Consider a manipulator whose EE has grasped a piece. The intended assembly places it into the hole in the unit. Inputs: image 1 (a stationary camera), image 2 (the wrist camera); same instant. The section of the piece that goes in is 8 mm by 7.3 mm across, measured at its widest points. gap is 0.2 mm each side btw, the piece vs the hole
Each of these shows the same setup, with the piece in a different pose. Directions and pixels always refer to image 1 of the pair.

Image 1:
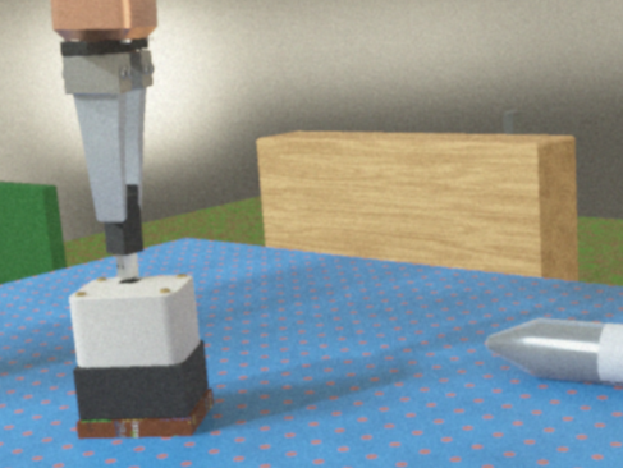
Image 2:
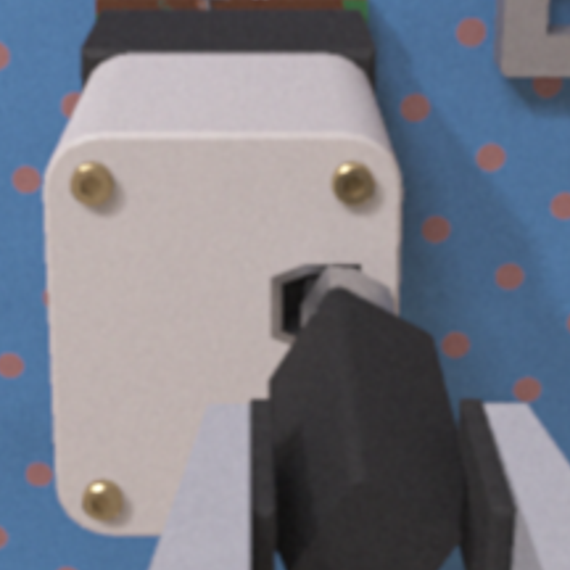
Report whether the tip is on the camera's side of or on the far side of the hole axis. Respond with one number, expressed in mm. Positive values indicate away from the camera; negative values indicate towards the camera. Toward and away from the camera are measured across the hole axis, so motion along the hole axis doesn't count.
3
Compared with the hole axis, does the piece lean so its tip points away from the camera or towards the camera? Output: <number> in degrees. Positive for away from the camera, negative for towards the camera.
2
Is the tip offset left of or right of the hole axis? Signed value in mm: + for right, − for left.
-1
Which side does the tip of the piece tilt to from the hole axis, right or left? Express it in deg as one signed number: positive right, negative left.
-2
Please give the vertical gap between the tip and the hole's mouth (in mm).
2 mm

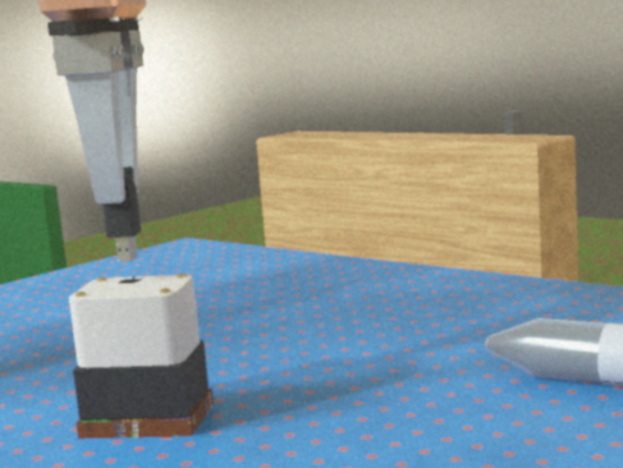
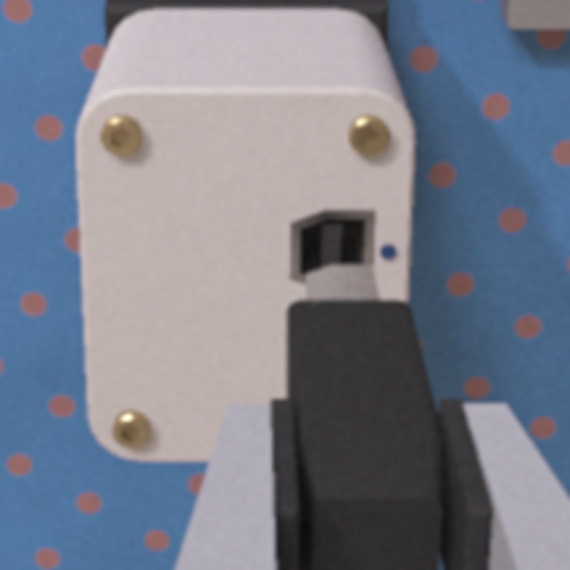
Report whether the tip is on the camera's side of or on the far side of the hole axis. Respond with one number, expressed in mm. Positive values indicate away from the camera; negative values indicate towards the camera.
0
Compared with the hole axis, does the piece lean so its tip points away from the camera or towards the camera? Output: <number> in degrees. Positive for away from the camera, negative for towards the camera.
0
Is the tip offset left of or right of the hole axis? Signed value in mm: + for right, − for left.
0
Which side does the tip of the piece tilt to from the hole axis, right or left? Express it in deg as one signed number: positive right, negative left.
0
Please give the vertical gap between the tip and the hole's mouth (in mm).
10 mm

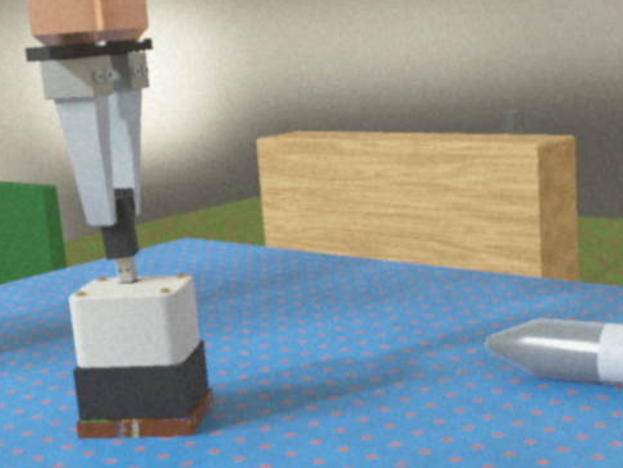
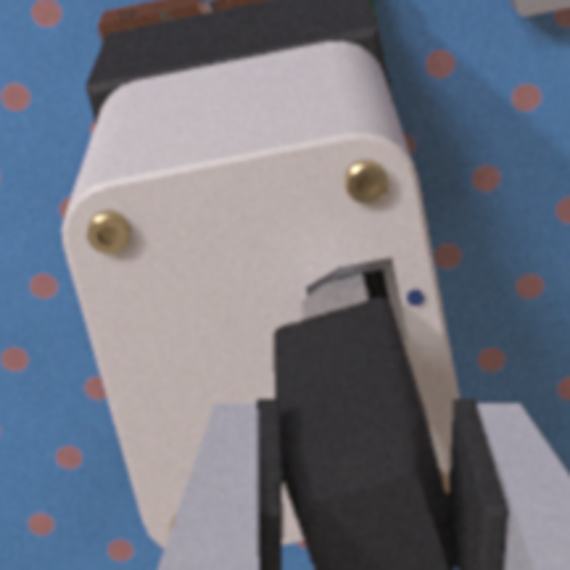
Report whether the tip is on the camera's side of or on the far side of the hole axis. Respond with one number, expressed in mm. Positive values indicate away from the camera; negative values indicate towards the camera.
-2
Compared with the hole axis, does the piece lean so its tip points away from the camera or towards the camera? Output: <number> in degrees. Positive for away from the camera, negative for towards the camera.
-2
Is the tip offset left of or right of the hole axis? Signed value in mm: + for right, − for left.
-1
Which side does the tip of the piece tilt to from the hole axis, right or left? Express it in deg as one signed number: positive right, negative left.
4
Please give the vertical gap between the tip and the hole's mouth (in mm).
1 mm

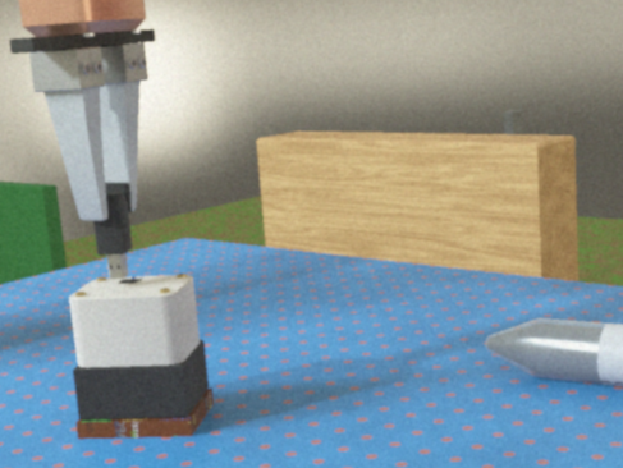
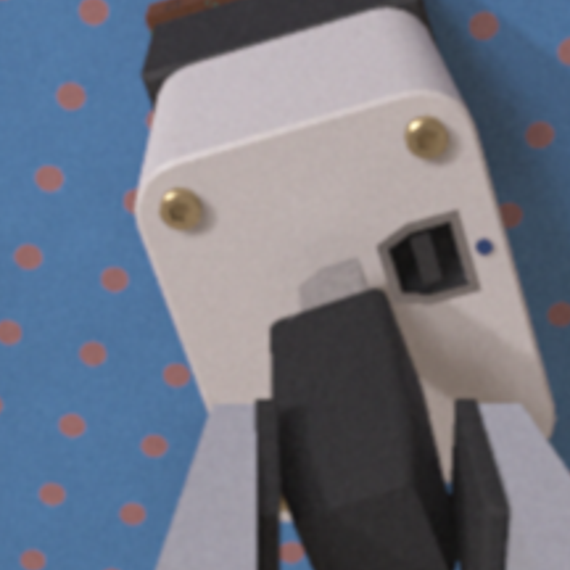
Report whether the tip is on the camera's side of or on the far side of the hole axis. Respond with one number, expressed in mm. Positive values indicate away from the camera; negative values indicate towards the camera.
-9
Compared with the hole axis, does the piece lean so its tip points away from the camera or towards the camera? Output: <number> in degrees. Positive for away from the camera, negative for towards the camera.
0
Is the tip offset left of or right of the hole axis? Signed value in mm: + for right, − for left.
-5
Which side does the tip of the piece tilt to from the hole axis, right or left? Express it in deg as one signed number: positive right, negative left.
0
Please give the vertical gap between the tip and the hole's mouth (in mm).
5 mm

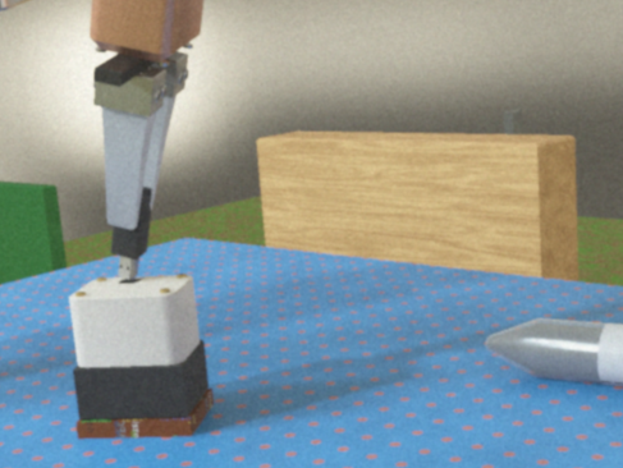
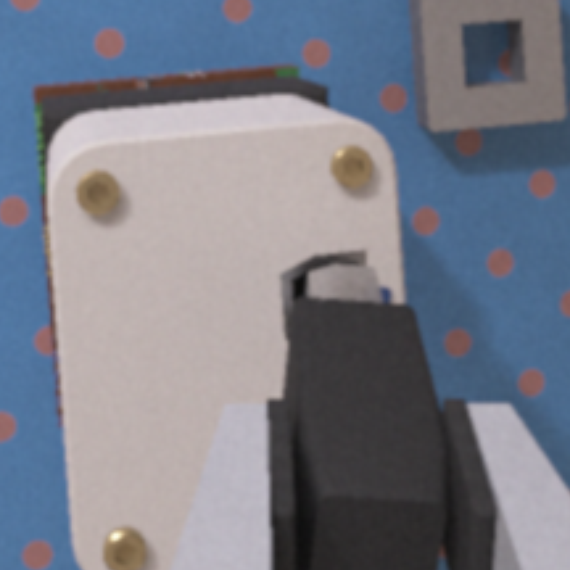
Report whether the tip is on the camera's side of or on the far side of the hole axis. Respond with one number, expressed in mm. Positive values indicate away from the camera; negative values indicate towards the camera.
1
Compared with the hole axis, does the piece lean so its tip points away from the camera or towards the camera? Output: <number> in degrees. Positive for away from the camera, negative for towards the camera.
15
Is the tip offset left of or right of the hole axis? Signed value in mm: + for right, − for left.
-1
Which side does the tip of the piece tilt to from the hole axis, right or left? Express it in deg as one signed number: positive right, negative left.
-11
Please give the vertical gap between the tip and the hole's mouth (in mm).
3 mm

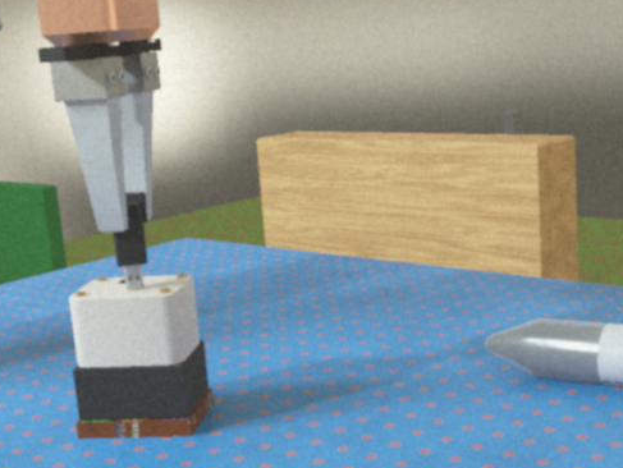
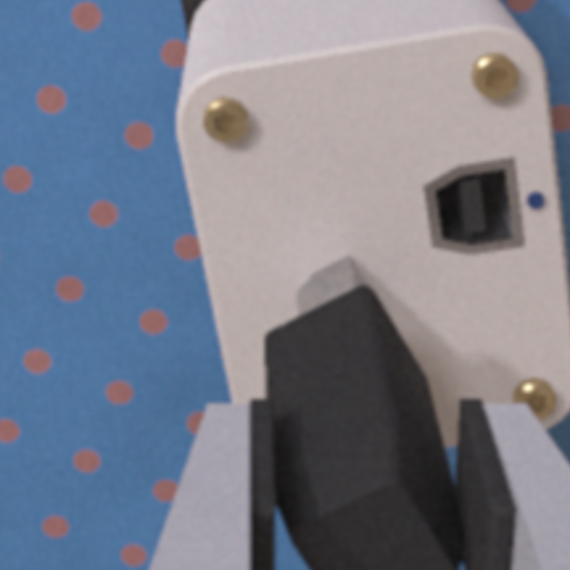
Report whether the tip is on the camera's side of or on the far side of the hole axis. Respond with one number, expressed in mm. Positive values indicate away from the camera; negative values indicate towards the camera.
-18
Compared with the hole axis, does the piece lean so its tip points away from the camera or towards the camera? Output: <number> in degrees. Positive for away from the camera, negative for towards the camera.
0
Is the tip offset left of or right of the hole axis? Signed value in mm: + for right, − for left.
2
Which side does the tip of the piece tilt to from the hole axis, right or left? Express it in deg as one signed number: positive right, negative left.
0
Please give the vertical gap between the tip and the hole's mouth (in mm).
0 mm
